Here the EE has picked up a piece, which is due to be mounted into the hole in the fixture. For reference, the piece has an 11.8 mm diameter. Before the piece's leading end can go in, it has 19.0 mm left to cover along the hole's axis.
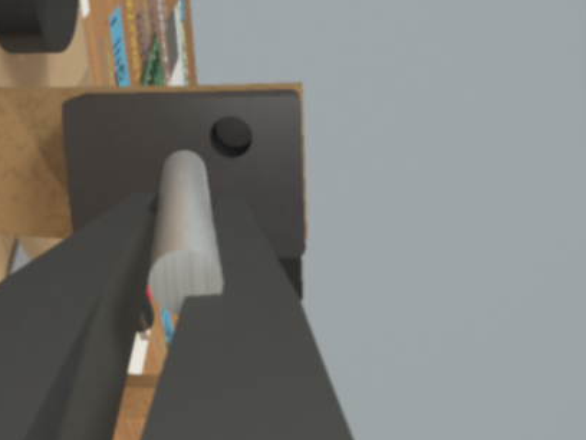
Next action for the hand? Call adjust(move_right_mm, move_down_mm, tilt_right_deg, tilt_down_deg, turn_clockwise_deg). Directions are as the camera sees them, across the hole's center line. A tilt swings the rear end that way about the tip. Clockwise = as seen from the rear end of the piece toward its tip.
adjust(11.4, -6.3, -9, 0, 0)

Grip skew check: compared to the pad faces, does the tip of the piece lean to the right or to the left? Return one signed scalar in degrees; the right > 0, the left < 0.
-12
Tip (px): x=184, y=171
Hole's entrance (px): x=230, y=137
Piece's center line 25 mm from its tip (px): x=184, y=195
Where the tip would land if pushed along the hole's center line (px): x=194, y=156
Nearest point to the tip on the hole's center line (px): x=224, y=149
